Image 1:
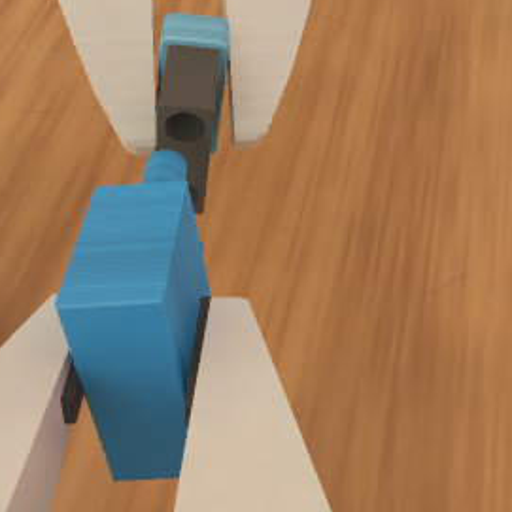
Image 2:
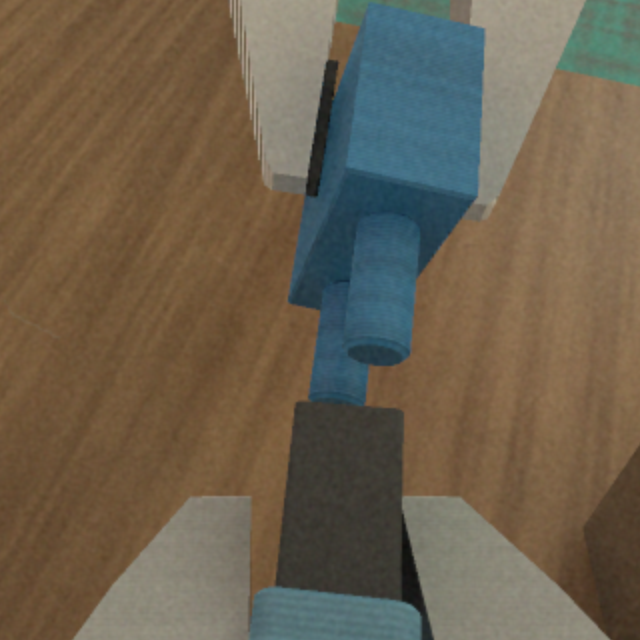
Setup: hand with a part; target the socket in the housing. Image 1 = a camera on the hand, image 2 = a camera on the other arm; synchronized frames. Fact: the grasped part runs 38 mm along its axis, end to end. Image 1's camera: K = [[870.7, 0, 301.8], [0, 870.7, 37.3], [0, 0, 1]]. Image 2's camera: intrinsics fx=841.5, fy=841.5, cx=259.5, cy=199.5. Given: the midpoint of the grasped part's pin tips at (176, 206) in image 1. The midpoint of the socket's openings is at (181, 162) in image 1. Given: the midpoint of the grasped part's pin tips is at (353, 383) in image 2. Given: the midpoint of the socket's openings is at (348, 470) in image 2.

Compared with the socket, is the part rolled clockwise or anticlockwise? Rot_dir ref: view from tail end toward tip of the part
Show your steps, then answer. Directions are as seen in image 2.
Across its tip, its midline runs from (324, 376) to (383, 389)
Matched to the socket, that would run from (323, 379) to (384, 387)
So it's rolled about 14° anticlockwise
Answer: Anticlockwise

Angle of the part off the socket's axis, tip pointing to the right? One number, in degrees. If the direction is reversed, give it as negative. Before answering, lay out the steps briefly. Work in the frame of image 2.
Tip at (353, 383)
30 mm back along its center line: (380, 155)
If it were straight, that would be at (366, 179)
The difference has a component of 11.9 px to the right
At about 7.84 px/mm, that's 11.9 / 7.84 = 1.5 mm
Its tail end leans asin(1.5 / 30) = 3° that way, so its tip points to the left
Answer: -3

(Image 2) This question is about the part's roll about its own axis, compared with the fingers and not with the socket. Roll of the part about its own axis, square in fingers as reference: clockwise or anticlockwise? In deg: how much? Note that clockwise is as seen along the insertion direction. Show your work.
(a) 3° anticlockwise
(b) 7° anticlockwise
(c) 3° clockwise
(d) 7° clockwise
Across its tip, its midline runs from (324, 376) to (383, 389)
Square in the fingers, that would run from (324, 378) to (383, 388)
So it's rolled about 7° anticlockwise
Answer: b

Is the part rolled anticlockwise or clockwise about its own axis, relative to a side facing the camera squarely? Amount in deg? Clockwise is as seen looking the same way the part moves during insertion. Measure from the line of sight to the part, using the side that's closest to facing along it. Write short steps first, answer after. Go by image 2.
Across its tip, its midline runs from (324, 376) to (383, 389)
Square to the camera, that would run from (323, 378) to (384, 387)
So it's rolled about 11° anticlockwise
Answer: Anticlockwise, 11°

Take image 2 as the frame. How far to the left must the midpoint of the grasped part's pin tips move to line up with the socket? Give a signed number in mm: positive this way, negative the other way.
0.0

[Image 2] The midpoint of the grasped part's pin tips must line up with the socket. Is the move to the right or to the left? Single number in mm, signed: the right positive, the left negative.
0.0

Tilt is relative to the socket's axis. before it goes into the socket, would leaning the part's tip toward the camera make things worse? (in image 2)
no

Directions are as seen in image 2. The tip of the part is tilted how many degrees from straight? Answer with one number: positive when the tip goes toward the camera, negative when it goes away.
-10°

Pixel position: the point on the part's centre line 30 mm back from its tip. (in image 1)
(146, 347)

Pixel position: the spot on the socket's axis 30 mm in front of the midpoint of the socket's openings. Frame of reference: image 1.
(164, 309)

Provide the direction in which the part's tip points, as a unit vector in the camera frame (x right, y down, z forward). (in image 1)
[0.01, -0.49, 0.87]

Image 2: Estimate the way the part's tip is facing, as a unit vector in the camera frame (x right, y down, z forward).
[-0.17, 0.85, -0.51]

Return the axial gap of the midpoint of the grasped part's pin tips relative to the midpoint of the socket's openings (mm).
9.8 mm

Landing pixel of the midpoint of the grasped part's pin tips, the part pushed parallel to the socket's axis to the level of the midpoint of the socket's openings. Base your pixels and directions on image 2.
(348, 470)

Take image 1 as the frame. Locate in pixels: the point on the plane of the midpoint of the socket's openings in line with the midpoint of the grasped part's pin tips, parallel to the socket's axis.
(181, 163)

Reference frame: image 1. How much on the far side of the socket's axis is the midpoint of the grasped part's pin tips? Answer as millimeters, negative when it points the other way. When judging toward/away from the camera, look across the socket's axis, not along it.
0.0

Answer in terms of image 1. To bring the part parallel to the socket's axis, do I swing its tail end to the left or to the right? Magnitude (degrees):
Right, 3°

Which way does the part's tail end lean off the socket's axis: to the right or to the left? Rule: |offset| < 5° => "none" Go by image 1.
none
